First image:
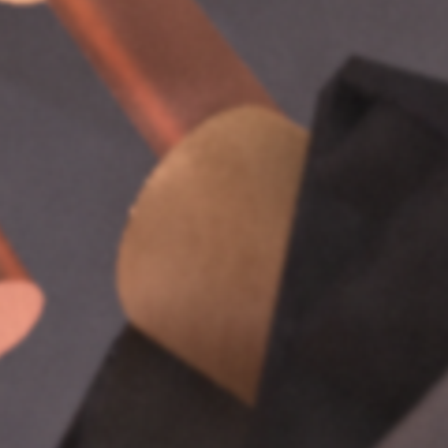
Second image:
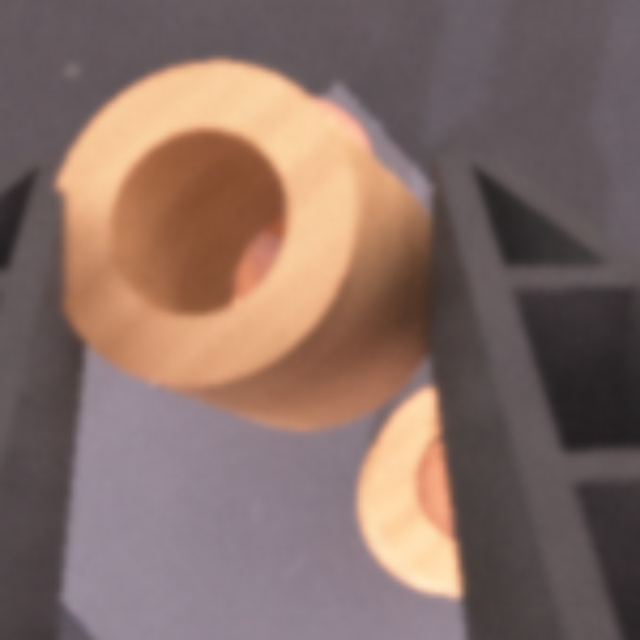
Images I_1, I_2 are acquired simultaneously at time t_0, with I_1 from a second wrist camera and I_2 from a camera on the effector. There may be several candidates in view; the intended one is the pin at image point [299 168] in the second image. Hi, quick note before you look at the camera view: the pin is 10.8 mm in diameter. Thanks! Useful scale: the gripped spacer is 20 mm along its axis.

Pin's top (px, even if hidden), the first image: [263, 191]
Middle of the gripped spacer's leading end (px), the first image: [208, 222]
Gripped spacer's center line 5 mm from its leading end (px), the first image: [255, 251]
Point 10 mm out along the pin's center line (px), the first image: [331, 280]
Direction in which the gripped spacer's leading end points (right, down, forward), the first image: [-0.78, -0.39, 0.49]
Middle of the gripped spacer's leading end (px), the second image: [310, 290]
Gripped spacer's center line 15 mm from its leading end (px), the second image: [231, 242]
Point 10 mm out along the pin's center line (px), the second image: [302, 130]
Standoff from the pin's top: 3.5 mm
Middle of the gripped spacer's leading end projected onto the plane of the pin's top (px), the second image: [309, 299]
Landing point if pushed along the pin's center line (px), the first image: [185, 190]

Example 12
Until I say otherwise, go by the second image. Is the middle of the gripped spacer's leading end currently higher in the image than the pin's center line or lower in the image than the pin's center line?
Lower

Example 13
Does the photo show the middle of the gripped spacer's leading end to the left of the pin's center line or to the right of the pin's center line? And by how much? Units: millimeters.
Right, 0.8 mm

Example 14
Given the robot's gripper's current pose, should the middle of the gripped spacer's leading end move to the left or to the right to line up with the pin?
Left

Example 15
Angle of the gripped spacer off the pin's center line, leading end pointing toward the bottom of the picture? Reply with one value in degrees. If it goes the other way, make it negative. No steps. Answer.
1

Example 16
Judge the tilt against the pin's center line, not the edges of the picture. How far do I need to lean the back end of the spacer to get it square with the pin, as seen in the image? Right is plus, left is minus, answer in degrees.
20°

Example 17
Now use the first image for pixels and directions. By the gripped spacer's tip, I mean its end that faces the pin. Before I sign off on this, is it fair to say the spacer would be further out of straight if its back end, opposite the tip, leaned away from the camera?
No

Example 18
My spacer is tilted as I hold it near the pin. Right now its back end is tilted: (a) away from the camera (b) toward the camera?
b
